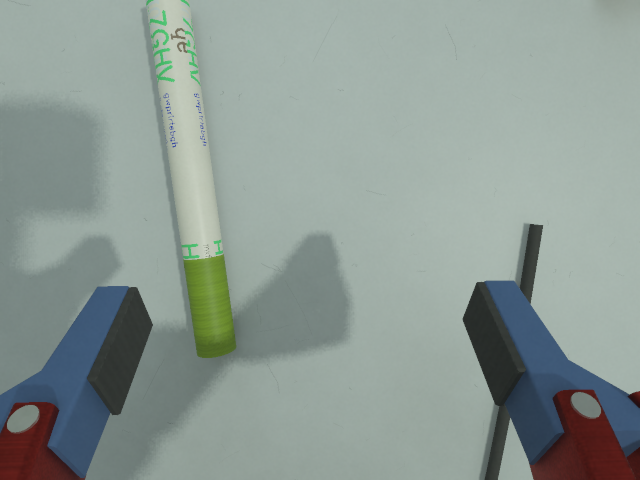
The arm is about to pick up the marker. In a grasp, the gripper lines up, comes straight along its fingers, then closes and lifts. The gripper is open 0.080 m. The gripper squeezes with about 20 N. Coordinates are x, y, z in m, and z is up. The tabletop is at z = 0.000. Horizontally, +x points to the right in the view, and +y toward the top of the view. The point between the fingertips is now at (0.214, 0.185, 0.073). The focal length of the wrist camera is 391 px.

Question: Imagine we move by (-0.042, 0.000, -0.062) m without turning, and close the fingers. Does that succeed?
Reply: Yes.

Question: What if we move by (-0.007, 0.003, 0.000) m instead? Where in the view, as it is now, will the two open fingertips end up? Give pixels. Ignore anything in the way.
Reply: (114, 295) and (439, 290)

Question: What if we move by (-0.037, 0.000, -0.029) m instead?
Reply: (66, 283) and (319, 279)

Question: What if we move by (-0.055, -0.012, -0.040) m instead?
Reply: (33, 312) and (265, 308)
